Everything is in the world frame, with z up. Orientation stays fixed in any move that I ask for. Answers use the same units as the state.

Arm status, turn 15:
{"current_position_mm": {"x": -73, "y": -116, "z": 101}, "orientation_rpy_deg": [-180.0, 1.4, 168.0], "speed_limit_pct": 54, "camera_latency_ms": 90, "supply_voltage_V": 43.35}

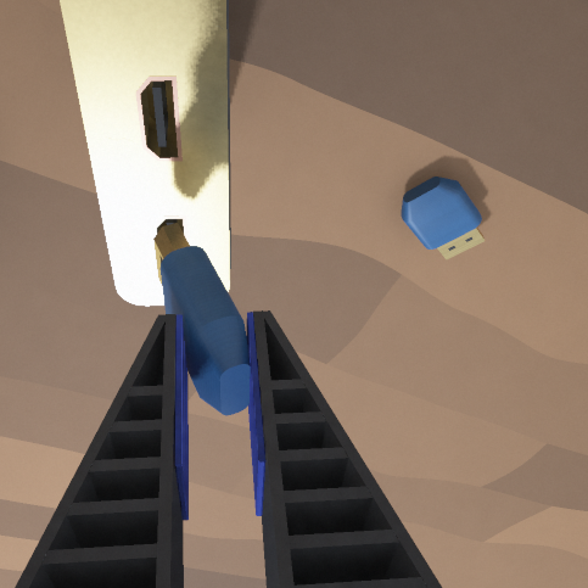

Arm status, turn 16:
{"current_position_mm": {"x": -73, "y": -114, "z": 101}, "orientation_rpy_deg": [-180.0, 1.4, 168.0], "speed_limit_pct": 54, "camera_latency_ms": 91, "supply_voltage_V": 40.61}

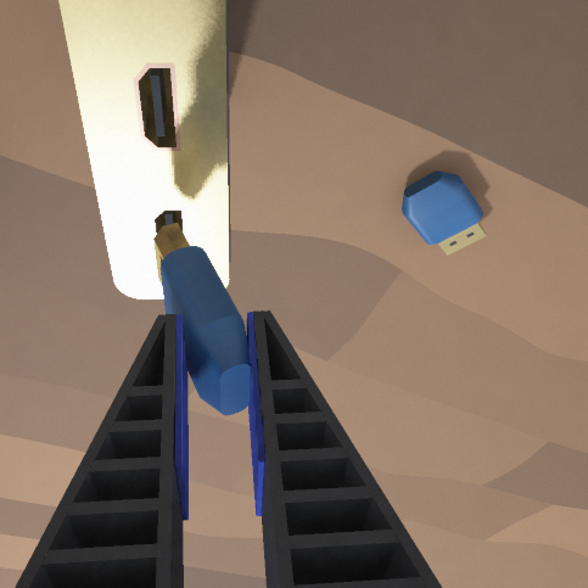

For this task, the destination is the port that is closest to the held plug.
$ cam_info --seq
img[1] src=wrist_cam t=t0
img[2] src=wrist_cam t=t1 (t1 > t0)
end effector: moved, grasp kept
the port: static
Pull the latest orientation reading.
[-180.0, 1.4, 168.0]
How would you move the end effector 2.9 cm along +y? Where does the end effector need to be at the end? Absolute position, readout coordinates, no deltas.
{"x": -73, "y": -85, "z": 101}
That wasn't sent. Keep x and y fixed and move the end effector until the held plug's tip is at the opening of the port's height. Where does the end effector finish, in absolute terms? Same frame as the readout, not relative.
{"x": -73, "y": -114, "z": 91}
